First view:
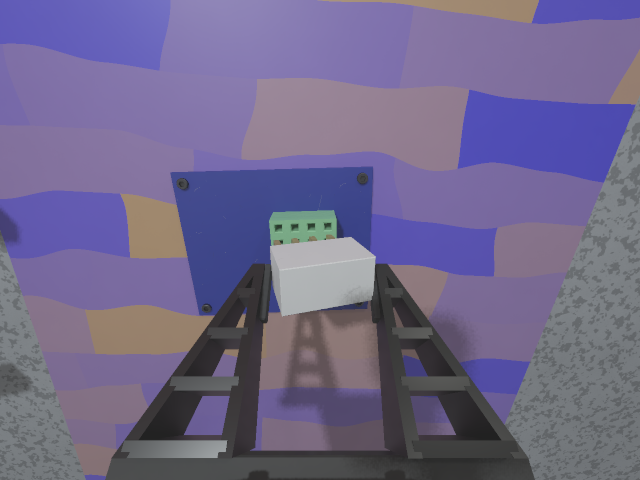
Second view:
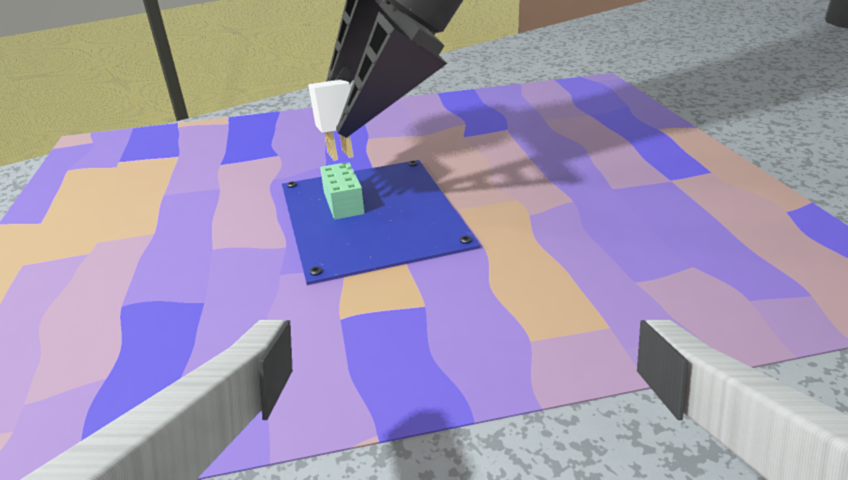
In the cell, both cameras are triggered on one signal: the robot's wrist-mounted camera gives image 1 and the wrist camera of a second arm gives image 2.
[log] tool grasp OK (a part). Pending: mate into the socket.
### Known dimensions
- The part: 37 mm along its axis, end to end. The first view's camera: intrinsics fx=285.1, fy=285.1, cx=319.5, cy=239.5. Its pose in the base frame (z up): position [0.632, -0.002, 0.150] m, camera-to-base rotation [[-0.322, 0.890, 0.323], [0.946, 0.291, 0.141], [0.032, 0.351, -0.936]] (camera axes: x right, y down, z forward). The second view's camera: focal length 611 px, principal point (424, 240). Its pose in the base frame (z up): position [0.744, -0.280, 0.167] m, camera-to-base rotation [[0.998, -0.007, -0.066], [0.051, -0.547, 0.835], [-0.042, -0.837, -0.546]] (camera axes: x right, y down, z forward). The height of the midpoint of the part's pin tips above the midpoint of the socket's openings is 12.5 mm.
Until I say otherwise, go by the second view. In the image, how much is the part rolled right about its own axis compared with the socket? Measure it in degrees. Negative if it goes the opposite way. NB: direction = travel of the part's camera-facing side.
-1

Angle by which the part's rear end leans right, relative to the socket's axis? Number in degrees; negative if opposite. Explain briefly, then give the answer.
Leading end at (340, 155)
30 mm back along its center line: (330, 97)
If it were straight, that would be at (333, 100)
The difference has a component of 2.6 px left
At about 2.0 px/mm, that's 2.6 / 2.0 = 1.3 mm
Its rear end leans asin(1.3 / 30) = 2° that way, so its leading end points right
Answer: -2

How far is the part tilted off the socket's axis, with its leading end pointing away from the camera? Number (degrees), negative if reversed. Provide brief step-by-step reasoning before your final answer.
If it were straight, the part would be seen about 65° from end-on
It's seen about 81° from end-on
Its rear end leans 81 - 65 = 16° away from the camera, so its leading end points toward the camera
Answer: -16

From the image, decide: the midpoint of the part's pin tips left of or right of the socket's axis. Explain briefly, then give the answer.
Leading end at (340, 155), socket at (340, 176)
Gap along the axis ≈ 12.5 mm
Pushed straight in, it lands at (342, 176)
Its miss has a component of 2.8 px right
Scale that way ≈ 1.88 px/mm
Offset = 2.8 / 1.88 = 1.5 mm
Answer: Right
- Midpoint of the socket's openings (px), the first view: (303, 235)
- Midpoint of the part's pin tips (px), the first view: (303, 248)
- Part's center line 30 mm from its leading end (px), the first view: (323, 277)
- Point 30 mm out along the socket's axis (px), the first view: (301, 261)
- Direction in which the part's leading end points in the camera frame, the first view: [-0.29, -0.32, 0.90]
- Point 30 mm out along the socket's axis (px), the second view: (333, 124)
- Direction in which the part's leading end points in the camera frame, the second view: [0.13, 0.94, 0.32]
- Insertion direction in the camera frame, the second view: [0.04, 0.84, 0.55]
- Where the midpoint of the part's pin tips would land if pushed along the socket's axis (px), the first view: (303, 238)

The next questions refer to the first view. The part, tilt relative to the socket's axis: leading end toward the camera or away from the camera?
Away

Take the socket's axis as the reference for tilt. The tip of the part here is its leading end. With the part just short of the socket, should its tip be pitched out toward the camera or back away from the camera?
Out toward the camera

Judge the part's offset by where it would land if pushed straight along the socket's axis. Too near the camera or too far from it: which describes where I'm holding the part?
Too far from it.

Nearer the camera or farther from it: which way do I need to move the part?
Nearer the camera.
